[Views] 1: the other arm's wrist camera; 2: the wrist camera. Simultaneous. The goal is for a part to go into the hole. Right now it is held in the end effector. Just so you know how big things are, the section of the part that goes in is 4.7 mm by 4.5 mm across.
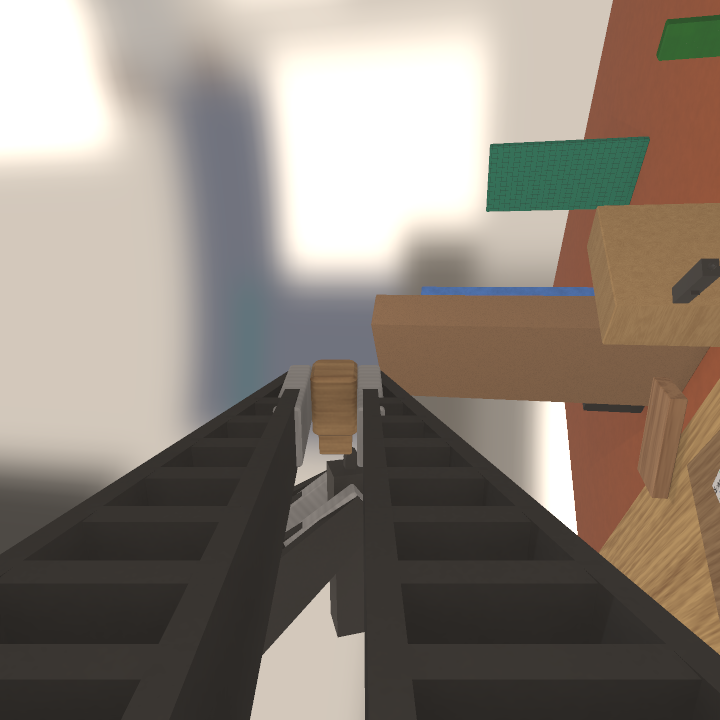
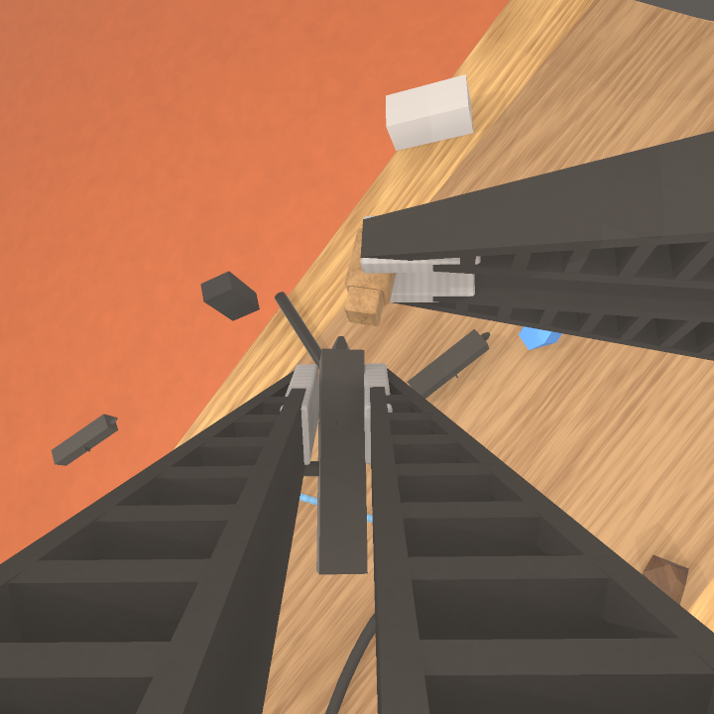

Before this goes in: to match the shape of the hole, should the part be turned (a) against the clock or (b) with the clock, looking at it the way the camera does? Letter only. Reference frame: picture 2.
a
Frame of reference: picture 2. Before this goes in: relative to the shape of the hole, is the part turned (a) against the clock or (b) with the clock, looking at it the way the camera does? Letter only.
b
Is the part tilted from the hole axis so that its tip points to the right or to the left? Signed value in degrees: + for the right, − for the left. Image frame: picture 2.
-13
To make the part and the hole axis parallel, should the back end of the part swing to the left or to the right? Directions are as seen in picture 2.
left
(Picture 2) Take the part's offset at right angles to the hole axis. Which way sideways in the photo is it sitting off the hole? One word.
left
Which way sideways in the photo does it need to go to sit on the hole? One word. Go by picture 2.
right
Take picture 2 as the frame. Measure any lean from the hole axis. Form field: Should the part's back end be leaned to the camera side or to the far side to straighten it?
The back end should be leaned 2° to the far side.
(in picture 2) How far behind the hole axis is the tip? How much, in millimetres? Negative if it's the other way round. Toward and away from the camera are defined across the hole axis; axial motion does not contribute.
5
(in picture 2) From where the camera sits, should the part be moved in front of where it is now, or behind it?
in front
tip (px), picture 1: [351, 448]
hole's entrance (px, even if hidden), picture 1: [336, 445]
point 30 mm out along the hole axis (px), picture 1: [338, 528]
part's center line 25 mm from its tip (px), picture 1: [352, 526]
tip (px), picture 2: [341, 337]
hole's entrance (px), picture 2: [361, 318]
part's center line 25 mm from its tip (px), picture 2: [340, 429]
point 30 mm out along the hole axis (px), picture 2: [336, 430]
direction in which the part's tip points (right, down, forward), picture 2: [-0.01, -0.95, 0.32]
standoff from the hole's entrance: 5 mm
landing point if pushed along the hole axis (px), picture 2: [344, 321]
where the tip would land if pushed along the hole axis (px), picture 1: [350, 434]
